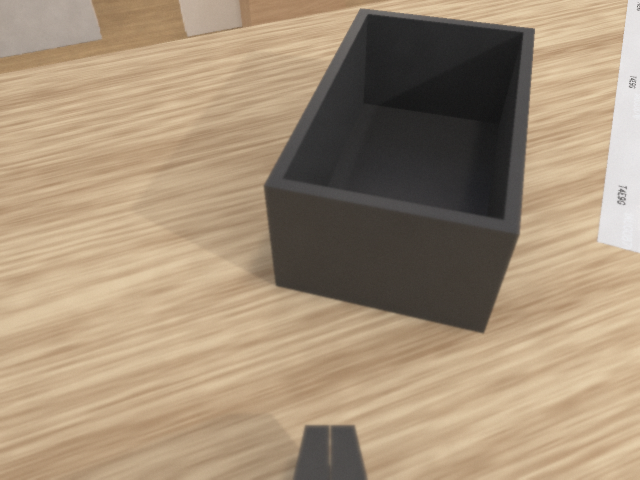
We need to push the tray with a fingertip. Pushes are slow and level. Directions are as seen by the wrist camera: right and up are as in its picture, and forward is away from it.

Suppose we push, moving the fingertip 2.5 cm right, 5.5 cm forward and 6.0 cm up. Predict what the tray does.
It slides along with almost no turn.

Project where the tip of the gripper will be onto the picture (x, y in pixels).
[400, 215]

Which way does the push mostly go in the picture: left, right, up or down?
up

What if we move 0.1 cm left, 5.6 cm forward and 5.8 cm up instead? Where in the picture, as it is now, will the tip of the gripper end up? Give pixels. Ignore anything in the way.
[323, 221]

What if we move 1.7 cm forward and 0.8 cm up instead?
[328, 402]

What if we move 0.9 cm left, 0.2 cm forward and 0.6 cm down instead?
[291, 477]

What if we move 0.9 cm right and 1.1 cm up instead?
[367, 411]

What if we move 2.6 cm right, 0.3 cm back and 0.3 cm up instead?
[440, 447]

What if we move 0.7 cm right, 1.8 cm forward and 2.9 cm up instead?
[354, 324]

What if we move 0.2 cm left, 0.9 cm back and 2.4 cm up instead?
[319, 365]
